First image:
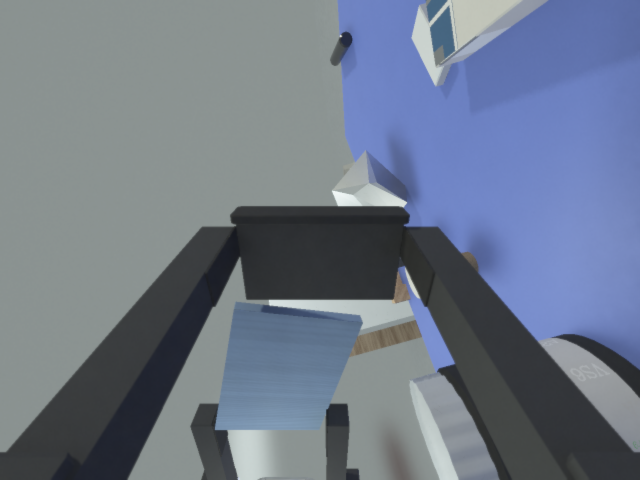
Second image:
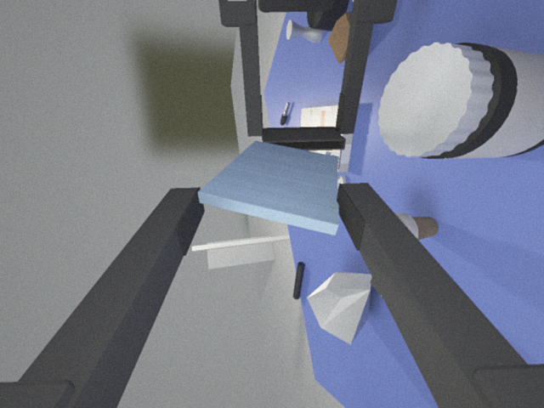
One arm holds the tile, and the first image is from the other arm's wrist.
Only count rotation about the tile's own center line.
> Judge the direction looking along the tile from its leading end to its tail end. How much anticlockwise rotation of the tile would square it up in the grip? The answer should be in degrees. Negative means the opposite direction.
-8

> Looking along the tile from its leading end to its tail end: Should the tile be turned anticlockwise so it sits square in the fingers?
no

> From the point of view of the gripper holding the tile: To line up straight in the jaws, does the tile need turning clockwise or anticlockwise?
anticlockwise
